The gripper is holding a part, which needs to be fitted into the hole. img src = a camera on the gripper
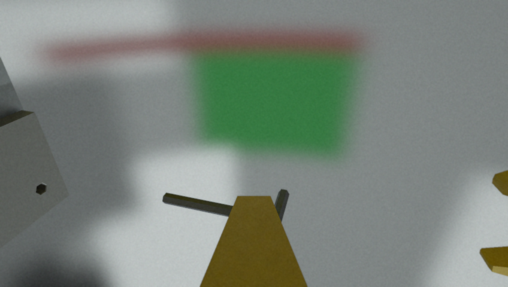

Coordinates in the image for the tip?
(164, 197)
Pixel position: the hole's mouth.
(41, 188)
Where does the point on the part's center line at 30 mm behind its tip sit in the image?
(269, 219)
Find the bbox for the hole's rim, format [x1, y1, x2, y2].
[36, 183, 46, 193]
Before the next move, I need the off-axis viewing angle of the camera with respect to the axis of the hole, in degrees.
42°
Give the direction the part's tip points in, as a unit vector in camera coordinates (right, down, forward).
[-0.96, -0.14, 0.24]
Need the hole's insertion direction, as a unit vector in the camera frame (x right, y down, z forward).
[-0.95, -0.15, 0.26]
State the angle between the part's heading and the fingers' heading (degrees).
74°
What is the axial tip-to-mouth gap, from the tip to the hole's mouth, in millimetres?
41.2 mm
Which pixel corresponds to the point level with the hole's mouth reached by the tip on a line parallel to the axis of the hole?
(50, 172)
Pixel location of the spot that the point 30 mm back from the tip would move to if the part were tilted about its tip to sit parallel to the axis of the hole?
(269, 221)
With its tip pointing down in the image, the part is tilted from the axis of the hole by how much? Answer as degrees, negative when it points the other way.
1
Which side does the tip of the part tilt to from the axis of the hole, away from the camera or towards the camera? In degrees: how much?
Towards, 1°
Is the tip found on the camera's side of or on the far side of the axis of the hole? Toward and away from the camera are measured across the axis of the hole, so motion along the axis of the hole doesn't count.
Far side
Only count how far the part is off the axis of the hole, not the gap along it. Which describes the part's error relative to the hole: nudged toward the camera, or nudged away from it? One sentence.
It's nudged away from the camera.
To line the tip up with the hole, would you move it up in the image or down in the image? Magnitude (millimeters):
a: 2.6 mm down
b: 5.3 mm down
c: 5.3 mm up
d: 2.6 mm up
b
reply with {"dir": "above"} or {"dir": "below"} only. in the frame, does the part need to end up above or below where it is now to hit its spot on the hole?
{"dir": "below"}
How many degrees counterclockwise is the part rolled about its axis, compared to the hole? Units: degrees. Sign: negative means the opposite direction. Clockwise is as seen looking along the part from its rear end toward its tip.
0
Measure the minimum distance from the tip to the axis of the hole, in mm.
5.3 mm
